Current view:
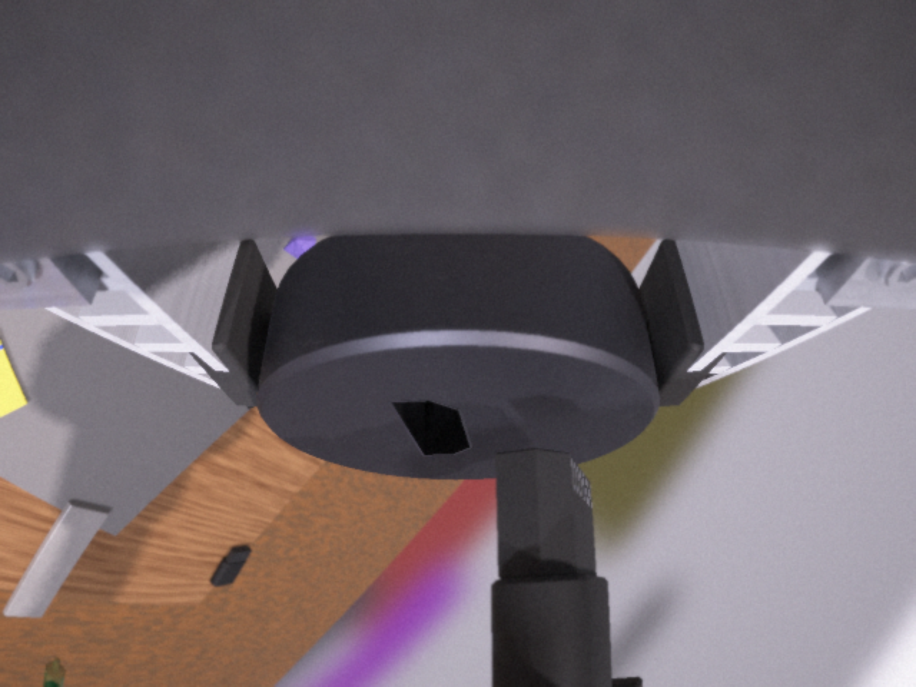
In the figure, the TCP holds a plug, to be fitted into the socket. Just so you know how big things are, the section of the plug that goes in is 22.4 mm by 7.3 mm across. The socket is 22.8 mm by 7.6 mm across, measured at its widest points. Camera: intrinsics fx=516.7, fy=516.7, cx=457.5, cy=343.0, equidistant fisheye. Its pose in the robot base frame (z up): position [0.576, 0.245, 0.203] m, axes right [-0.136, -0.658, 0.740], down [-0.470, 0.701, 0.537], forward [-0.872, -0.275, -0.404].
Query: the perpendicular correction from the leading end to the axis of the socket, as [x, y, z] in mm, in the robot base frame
[-4.6, 10.0, -11.2]
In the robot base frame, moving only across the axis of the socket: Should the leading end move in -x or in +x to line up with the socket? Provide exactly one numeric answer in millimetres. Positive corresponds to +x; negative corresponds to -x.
-5
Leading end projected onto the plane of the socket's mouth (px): [547, 413]
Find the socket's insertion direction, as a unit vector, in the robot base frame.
[0.00, -0.75, -0.67]
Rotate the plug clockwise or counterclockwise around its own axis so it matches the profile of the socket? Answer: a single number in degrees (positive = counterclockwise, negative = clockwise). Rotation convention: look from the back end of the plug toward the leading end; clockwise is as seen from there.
-16
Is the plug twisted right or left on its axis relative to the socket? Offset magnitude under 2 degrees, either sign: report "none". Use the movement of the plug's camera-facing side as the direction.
Left
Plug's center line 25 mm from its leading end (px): [559, 676]
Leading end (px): [551, 471]
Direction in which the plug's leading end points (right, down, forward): [0.00, -0.88, 0.47]
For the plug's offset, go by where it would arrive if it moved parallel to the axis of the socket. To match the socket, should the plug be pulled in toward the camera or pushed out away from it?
Pushed out
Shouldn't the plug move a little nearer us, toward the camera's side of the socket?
No
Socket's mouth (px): [437, 431]
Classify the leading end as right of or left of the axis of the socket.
Right
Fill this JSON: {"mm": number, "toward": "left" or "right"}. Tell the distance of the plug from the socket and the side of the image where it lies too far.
{"mm": 15, "toward": "right"}
